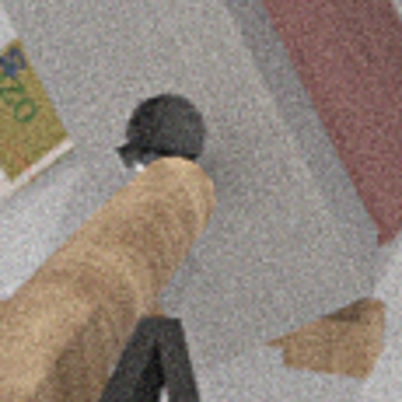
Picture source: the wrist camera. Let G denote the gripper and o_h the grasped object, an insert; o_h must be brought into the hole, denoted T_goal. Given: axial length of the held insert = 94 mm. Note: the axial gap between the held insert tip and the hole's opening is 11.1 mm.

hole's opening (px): (164, 135)
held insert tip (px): (174, 197)
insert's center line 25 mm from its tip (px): (131, 249)
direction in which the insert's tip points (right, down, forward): [0.03, -0.31, 0.95]
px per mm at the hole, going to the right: 5.6
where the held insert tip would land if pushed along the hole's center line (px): (188, 184)
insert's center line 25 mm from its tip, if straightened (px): (135, 234)

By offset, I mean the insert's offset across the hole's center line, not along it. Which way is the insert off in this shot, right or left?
It's off to the right.

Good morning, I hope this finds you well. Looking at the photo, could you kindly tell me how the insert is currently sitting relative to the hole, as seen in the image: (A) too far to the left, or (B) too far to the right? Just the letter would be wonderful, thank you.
B

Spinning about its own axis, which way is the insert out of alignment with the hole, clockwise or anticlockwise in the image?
It's out clockwise.

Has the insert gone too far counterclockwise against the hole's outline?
No

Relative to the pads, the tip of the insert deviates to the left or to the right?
right

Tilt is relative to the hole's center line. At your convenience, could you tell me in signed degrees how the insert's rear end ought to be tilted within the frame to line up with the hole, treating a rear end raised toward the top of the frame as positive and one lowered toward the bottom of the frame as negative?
+5°

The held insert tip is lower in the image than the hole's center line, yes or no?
yes

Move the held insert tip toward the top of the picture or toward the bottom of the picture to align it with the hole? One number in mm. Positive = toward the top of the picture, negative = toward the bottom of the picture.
8.5
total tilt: 5°
